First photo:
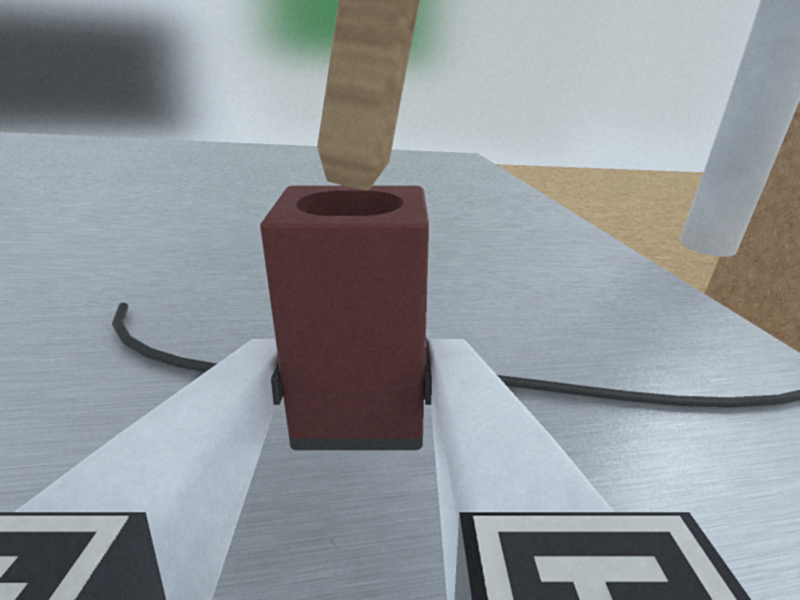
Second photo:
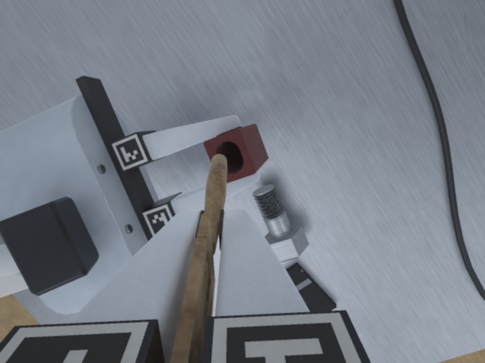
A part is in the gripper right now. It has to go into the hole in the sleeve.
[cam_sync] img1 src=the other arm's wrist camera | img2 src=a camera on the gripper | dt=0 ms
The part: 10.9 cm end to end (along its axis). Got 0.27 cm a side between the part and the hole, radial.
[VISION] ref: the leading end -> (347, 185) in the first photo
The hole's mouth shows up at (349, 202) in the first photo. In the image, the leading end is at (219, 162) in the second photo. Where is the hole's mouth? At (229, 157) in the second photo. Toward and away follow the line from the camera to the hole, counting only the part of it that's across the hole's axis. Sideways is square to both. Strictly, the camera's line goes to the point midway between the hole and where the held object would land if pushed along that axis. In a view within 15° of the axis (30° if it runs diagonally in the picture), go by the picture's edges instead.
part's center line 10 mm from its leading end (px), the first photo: (361, 107)
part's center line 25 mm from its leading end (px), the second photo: (217, 181)
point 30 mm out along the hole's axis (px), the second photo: (206, 171)
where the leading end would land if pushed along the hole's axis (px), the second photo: (222, 160)
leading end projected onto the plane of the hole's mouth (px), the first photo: (349, 210)

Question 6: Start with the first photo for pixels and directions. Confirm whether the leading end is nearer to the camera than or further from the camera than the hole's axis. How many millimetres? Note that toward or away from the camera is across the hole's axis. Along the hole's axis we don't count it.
3.8 mm nearer

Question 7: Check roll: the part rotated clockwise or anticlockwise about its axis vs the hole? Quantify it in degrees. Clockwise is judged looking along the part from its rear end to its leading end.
20° clockwise

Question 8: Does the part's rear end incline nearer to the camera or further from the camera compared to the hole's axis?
further

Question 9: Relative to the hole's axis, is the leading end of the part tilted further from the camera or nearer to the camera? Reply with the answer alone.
nearer

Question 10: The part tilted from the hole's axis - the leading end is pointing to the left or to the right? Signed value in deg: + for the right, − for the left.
-13

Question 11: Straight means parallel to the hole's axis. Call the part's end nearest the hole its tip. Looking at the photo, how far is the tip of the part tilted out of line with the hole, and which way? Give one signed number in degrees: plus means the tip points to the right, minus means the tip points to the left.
-13°

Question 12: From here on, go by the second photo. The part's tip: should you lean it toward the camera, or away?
toward

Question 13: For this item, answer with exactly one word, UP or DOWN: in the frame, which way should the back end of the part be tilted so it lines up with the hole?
UP

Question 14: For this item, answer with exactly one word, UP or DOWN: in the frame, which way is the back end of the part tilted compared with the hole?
DOWN

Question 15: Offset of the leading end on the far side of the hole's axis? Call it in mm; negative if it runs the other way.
3.8

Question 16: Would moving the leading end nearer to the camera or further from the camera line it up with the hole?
nearer
